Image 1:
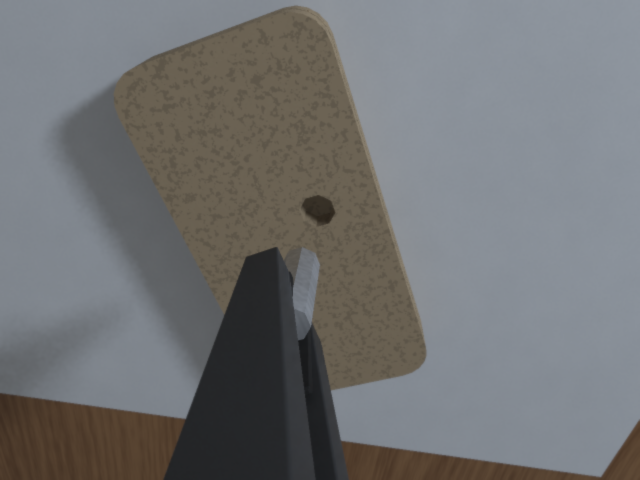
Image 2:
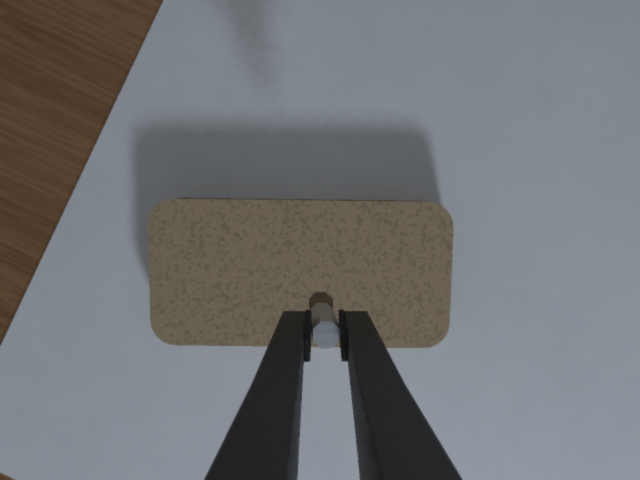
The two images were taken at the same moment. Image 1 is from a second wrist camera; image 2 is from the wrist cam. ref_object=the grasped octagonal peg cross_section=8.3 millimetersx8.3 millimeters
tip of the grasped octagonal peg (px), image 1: [301, 263]
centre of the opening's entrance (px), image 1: [317, 211]
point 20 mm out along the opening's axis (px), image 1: [313, 247]
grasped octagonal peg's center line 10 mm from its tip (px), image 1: [296, 285]
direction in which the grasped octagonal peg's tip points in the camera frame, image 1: [0.07, -0.46, 0.89]
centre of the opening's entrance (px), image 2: [320, 303]
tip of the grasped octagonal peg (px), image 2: [321, 314]
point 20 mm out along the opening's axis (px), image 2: [321, 316]
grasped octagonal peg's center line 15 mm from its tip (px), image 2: [324, 326]
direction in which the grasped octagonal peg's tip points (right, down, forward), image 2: [-0.05, -0.11, 0.99]
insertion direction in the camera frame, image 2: [0.00, -0.11, 0.99]
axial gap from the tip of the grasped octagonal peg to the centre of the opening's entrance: 26.6 mm
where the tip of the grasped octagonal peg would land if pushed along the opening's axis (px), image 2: [321, 297]
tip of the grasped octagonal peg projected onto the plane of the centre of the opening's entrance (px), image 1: [309, 212]
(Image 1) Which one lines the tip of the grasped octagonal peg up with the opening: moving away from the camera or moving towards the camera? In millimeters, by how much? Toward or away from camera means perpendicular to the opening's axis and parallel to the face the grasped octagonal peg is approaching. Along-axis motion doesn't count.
0.9 mm towards
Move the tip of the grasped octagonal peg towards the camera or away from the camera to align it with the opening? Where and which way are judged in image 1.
towards
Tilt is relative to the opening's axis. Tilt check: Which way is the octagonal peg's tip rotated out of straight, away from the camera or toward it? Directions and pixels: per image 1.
The tip is rotated 3° away from the camera.
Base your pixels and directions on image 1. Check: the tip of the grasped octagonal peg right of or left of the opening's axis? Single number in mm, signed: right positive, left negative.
-2.3
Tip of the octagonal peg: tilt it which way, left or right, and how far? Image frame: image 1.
2° to the left
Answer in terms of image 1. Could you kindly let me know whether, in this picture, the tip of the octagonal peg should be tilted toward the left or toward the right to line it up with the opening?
The tip should be tilted toward the left.
